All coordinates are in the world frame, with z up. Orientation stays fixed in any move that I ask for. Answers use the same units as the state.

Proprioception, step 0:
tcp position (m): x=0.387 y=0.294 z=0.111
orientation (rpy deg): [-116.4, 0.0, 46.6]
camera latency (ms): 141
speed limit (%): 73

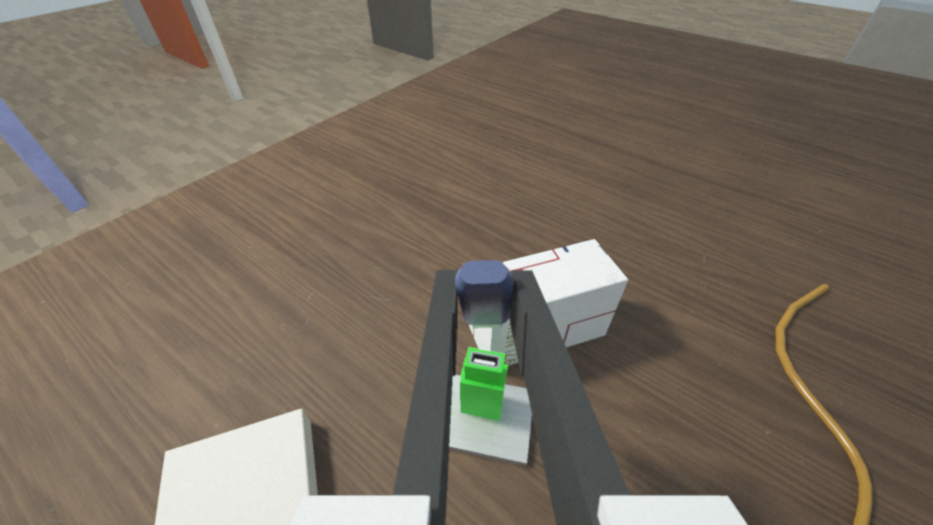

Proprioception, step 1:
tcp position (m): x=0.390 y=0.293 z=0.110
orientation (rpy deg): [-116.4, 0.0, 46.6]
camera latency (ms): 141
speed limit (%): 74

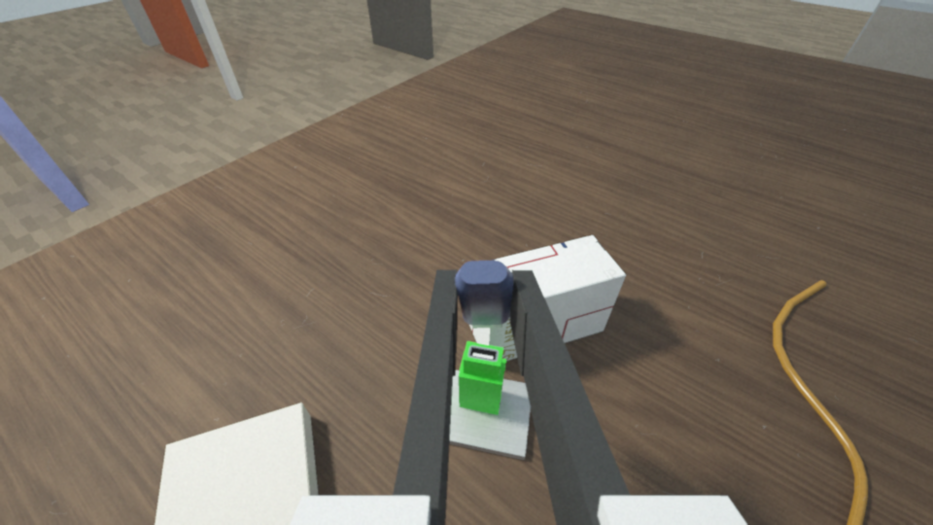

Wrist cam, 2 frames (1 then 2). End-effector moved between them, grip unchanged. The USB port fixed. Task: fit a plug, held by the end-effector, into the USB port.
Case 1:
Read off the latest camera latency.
141 ms

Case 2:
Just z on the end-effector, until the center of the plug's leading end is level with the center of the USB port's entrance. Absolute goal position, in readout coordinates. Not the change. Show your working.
Now at x=0.390 y=0.293 z=0.110
Move by x=0.000 y=0.000 z=-0.034
x: 0.390 + 0.000 = 0.390
y: 0.293 + 0.000 = 0.293
z: 0.110 - 0.034 = 0.076
So: x=0.390 y=0.293 z=0.076

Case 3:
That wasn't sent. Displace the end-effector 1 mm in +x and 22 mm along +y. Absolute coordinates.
x=0.391 y=0.315 z=0.110
